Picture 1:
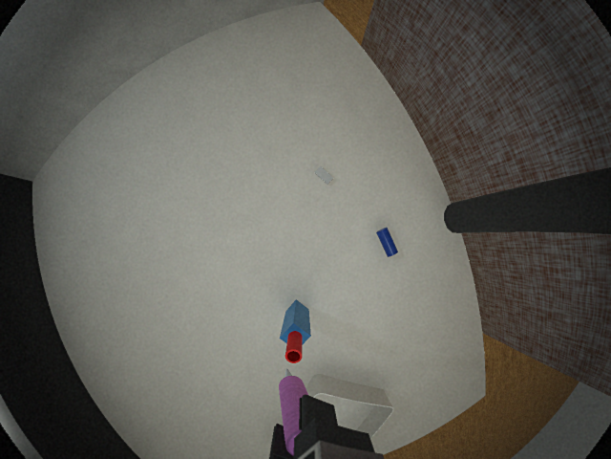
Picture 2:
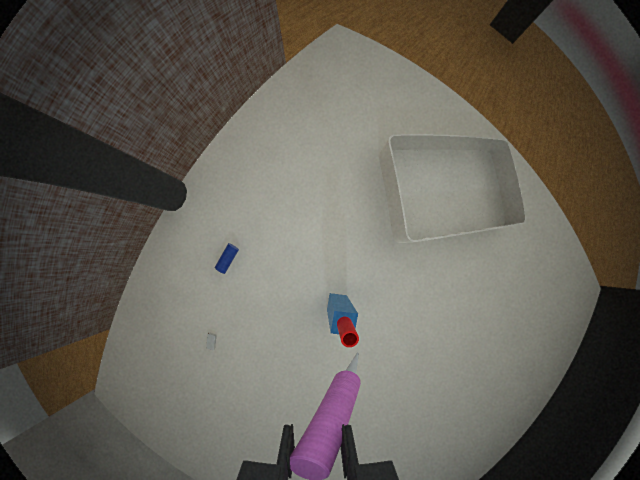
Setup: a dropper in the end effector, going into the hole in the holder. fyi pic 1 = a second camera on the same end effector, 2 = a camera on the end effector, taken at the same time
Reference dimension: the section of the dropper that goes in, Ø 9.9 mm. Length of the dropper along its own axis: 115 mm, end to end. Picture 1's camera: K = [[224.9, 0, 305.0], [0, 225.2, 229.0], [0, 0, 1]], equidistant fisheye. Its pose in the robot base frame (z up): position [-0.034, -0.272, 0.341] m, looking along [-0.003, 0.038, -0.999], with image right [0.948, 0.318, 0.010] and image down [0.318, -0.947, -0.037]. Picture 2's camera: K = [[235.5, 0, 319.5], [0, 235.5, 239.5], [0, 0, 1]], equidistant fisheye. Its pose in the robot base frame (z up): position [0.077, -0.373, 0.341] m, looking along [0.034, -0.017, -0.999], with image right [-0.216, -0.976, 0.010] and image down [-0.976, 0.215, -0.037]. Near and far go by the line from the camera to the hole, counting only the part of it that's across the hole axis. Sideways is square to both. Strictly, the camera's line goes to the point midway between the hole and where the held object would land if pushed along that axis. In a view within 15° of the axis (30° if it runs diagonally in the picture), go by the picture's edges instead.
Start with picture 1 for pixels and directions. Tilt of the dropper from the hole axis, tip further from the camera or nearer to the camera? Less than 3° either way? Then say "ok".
further

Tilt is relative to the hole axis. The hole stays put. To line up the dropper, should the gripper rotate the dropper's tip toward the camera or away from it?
Rotate the tip 17° toward the camera.

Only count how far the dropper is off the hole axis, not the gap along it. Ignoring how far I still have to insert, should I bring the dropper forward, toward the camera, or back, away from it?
I should bring it forward.

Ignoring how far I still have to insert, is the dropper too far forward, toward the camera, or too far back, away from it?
It's too far back.

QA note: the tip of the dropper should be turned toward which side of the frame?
Right

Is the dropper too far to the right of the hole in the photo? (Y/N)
N
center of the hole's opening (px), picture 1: (293, 356)
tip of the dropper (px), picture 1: (287, 369)
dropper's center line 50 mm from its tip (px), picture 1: (292, 390)
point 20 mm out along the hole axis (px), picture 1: (292, 367)
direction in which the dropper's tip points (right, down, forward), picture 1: [-0.15, 0.31, 0.94]
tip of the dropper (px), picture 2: (357, 353)
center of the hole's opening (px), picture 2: (350, 339)
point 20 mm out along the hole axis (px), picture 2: (353, 348)
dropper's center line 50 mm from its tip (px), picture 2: (344, 388)
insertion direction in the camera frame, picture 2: [-0.01, 0.04, 1.00]
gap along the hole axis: 22.9 mm
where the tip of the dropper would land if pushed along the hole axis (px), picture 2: (353, 342)
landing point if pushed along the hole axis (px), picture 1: (288, 357)

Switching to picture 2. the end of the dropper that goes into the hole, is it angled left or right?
right

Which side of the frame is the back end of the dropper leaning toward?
Left
